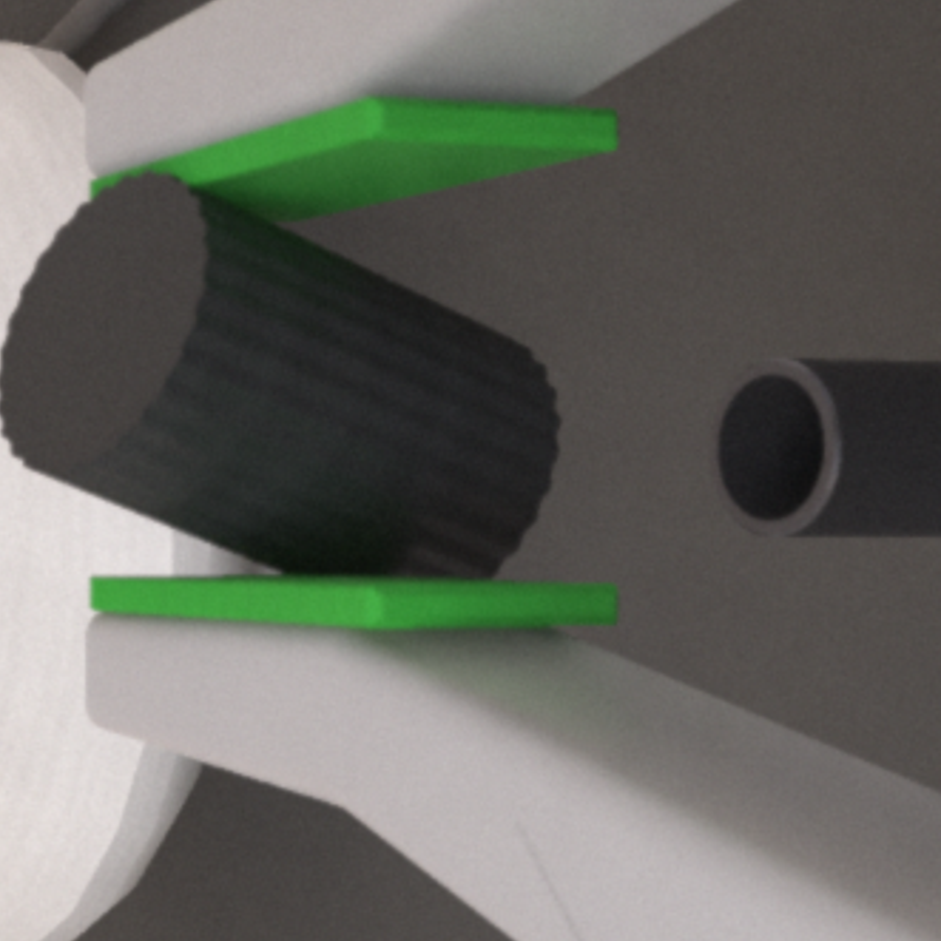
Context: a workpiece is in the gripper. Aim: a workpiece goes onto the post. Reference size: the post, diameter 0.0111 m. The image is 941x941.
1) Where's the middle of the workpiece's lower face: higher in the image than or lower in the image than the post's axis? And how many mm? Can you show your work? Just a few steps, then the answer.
Leading end at [439, 475], post at [769, 447]
Gap along the axis ≈ 24.6 mm
Pushed straight on, it lands at [794, 477]
Its miss has a component of 29.7 px down in the image
Scale that way ≈ 16.39 px/mm
Offset = 29.7 / 16.39 = 1.8 mm
So: Lower, 1.8 mm

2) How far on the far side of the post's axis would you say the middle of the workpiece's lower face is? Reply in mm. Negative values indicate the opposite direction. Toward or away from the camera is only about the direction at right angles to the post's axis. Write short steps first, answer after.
Leading end at [439, 475], post at [769, 447]
Gap along the axis ≈ 24.6 mm
Pushed straight on, it lands at [794, 477]
Its miss has a component of 25.7 px closer to the camera
Scale that way ≈ 12.01 px/mm
Offset = 25.7 / 12.01 = 2.1 mm
So: -2.1

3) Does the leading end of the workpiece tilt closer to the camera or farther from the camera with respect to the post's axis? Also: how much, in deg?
Farther, 8 deg

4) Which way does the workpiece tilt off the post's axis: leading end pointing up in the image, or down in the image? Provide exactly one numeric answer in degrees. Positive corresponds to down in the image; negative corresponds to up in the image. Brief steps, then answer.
Leading end at [439, 475]
20 mm back along its center line: [172, 355]
If it were straight, that would be at [126, 472]
The difference has a component of 116.8 px up in the image
At about 18.05 px/mm, that's 116.8 / 18.05 = 6.5 mm
Its tail end leans asin(6.5 / 20) = 19° that way, so its leading end points down in the image
So: 19
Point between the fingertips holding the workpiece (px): [192, 397]
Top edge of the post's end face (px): [772, 357]
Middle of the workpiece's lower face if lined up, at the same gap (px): [418, 443]
